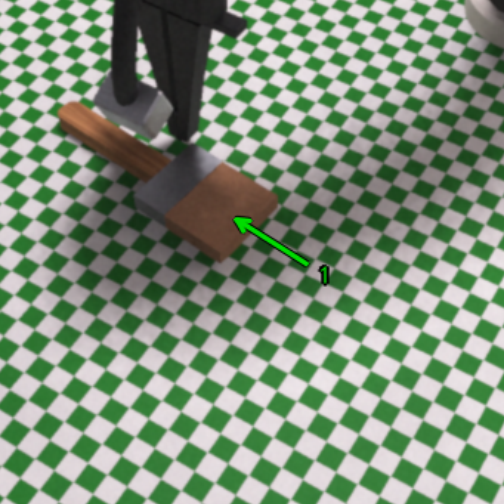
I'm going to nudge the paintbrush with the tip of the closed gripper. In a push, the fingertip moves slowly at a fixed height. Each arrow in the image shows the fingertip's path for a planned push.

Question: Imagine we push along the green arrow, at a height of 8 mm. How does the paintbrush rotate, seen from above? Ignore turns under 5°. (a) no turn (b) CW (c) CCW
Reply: a
